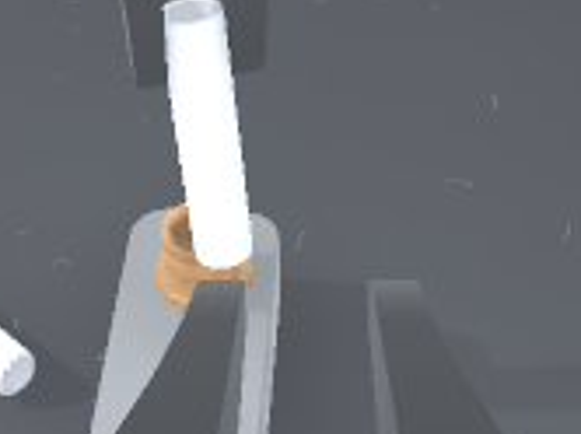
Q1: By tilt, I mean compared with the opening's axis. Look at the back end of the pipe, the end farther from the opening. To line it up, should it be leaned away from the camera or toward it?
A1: Toward it
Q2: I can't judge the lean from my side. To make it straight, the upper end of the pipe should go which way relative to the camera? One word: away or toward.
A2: toward
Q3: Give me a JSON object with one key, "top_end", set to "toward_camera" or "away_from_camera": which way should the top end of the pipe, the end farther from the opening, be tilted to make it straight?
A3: {"top_end": "toward_camera"}
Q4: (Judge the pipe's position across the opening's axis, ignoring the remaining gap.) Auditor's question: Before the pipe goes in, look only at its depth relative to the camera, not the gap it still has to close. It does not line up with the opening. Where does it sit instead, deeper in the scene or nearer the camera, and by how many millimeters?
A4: Nearer the camera, 7.4 mm
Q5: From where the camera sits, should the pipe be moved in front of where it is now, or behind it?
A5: behind
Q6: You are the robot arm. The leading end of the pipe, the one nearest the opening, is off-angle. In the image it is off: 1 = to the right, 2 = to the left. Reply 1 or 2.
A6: 1
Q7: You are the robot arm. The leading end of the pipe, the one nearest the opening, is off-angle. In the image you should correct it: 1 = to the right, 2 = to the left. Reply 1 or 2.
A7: 2
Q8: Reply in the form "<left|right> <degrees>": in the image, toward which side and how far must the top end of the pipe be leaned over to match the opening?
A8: right 4
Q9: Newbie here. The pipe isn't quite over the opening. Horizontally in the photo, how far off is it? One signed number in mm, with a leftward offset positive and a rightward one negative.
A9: -4.4 mm
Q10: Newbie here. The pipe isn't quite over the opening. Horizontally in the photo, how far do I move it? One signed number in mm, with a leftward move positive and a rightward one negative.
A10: +4.4 mm
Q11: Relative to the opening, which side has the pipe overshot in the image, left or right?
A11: Right
